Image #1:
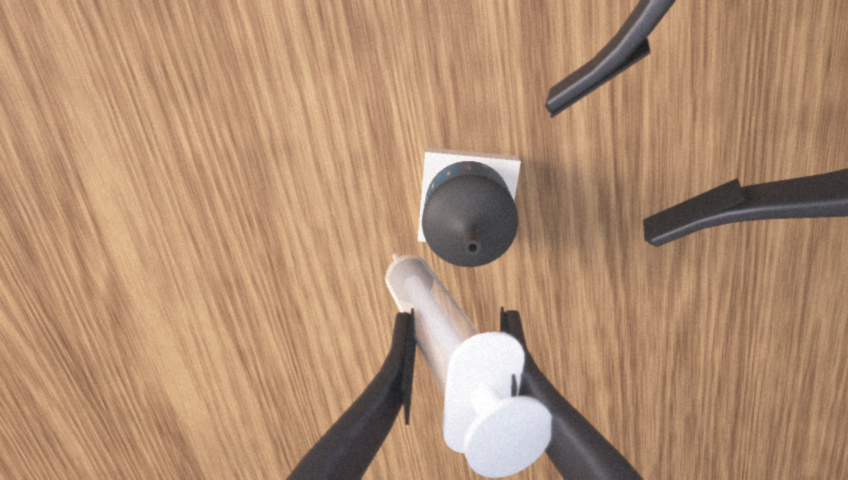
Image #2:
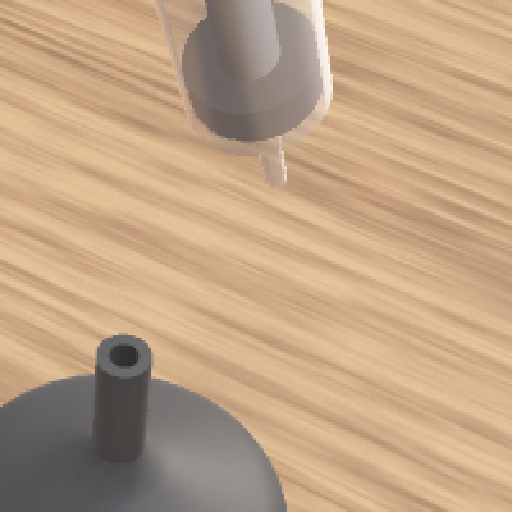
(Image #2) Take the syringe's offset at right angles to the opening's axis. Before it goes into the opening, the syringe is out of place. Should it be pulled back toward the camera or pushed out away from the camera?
Pulled back

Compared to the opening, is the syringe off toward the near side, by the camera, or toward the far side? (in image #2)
Toward the far side, 28.7 mm.

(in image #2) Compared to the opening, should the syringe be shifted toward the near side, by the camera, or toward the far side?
Toward the near side, 28.7 mm.

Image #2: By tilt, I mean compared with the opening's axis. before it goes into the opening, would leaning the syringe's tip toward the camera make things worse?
no

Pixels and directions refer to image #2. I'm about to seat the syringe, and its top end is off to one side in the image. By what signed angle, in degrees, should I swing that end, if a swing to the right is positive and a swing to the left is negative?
12°

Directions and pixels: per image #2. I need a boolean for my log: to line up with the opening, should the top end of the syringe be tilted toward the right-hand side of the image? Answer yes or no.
yes

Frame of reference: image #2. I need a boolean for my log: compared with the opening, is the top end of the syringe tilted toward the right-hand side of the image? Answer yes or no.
no

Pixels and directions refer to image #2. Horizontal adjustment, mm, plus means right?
-16.6 mm

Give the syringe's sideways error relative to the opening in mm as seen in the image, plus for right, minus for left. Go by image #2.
+16.6 mm

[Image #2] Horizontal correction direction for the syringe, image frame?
left
